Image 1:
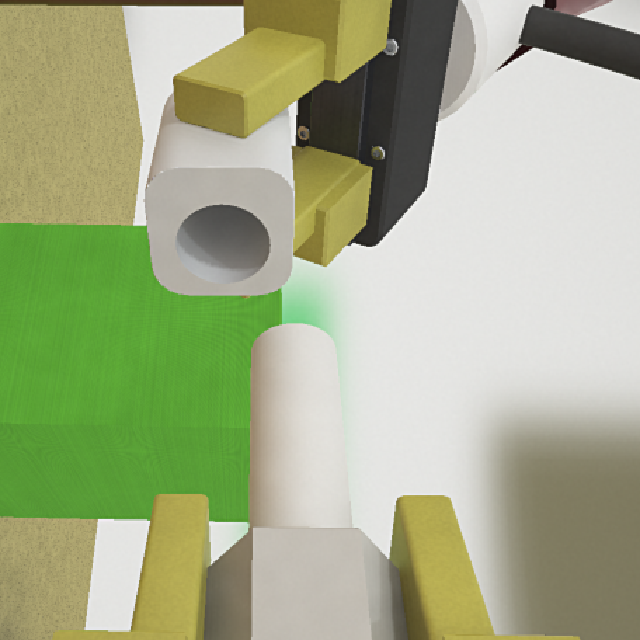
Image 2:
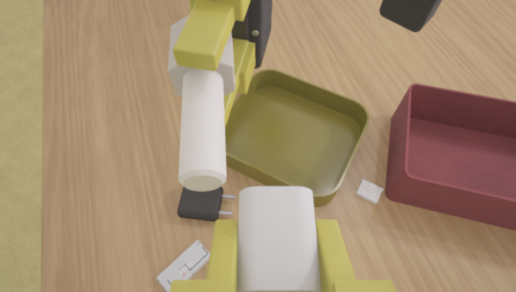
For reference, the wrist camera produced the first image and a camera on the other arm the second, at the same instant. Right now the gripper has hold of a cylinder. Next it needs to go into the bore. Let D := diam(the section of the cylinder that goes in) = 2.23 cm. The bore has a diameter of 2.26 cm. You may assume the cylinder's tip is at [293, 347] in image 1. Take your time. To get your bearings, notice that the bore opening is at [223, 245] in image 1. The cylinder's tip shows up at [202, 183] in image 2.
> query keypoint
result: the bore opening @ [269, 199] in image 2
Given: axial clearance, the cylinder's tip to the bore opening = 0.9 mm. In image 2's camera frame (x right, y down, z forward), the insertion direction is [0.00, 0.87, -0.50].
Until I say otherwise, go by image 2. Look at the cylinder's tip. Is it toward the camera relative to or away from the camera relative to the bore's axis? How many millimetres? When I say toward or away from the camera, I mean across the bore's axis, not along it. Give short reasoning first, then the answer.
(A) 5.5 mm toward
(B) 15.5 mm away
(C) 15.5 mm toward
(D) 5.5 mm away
Image 2: tip at [202, 183], bore at [269, 199]
Image 1: tip at [293, 347], bore at [223, 245]
Let g be the gap along the axis, d the offset away from image 2's camera, and s the offset to the right in image 2
s ≈ -33.0 mm
In image 2 it looks 7.5 mm out along the axis: 0.94 g - 0.35 d - 0.04 s = 7.5
In image 1 it looks 20.3 mm across the axis (right is positive): -0.99 d - 0.15 s = 20.3
Solving: g = 0.8 mm, d = -15.5 mm
Answer: C

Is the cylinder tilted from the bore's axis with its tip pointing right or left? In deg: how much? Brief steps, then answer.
Tip at [202, 183]
50 mm back along its center line: [203, 99]
If it were straight, that would be at [210, 99]
The difference has a component of 7.5 px left
At about 1.85 px/mm, that's 7.5 / 1.85 = 4.1 mm
Its rear end leans asin(4.1 / 50) = 5° that way, so its tip points right
Answer: 5° right

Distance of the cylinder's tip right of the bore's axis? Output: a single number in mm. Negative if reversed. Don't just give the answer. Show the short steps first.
Tip at [202, 183], bore at [269, 199]
Gap along the axis ≈ 0.9 mm
Pushed straight in, it lands at [202, 185]
Its miss has a component of 67.4 px left
Scale that way ≈ 2.04 px/mm
Offset = 67.4 / 2.04 = 33.0 mm
Answer: -33.0
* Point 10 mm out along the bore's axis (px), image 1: [221, 270]
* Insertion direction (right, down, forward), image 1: [0.02, -0.66, 0.75]
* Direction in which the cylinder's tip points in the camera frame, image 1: [0.02, -0.72, 0.69]
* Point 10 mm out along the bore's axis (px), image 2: [269, 181]
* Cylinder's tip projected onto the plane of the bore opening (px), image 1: [293, 345]
